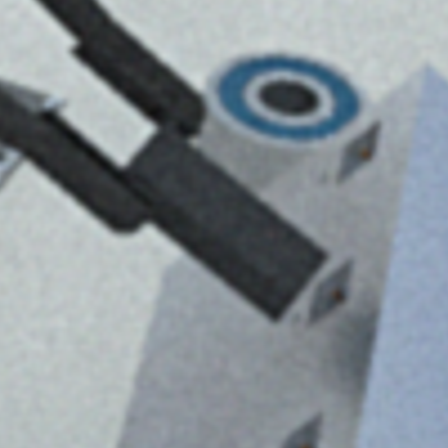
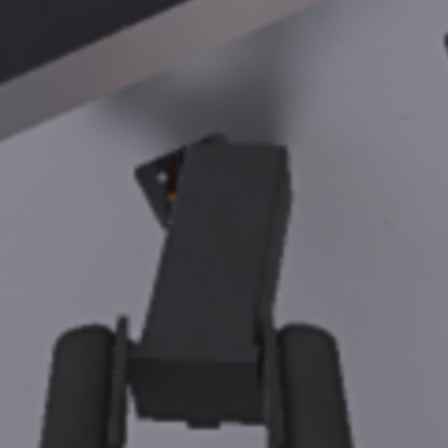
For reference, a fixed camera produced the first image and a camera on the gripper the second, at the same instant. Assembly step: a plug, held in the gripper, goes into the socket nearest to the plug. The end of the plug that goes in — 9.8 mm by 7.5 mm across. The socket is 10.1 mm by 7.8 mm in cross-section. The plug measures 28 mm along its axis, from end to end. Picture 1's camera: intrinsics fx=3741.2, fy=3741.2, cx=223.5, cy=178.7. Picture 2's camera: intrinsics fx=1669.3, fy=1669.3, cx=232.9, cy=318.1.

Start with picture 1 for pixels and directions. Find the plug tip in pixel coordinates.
[303, 290]
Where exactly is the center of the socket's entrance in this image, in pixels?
[330, 292]
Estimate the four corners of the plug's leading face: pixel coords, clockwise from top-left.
[333, 253], [296, 299], [274, 326], [311, 280]
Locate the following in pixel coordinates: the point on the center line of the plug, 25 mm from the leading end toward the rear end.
[154, 171]
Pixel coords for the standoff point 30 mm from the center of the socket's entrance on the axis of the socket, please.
[165, 152]
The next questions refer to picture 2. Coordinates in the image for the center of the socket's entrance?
[193, 182]
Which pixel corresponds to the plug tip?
[240, 172]
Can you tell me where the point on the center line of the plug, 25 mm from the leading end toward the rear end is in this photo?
[201, 364]
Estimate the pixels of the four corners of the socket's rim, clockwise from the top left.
[130, 169], [222, 129], [255, 195], [164, 233]
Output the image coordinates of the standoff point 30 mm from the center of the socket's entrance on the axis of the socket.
[193, 330]
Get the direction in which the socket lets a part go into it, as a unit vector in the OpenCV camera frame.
[-0.02, -0.48, 0.87]
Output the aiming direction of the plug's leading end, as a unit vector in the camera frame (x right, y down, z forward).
[0.14, -0.72, 0.68]
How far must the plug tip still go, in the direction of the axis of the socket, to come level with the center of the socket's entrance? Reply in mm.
5 mm
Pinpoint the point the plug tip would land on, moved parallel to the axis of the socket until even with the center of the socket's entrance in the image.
[239, 151]
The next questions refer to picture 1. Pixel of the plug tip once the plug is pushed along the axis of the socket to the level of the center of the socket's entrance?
[331, 313]
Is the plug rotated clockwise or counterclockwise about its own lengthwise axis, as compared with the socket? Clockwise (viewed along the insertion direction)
clockwise
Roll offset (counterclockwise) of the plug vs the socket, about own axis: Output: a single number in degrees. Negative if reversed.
-20
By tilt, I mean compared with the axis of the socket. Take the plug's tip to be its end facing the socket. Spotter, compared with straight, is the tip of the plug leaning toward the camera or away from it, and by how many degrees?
Toward the camera, 20°
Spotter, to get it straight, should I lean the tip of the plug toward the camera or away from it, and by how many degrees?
Away from the camera, 20°
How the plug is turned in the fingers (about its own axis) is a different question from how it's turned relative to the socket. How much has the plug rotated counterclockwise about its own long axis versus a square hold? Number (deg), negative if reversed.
6
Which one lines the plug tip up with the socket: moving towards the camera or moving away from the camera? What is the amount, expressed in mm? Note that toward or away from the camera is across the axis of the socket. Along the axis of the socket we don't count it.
away, 5 mm
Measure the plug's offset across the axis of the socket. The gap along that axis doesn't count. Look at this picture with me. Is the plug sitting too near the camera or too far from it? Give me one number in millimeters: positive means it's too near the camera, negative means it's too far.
+5 mm
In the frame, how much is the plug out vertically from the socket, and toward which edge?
2 mm, toward the bottom edge
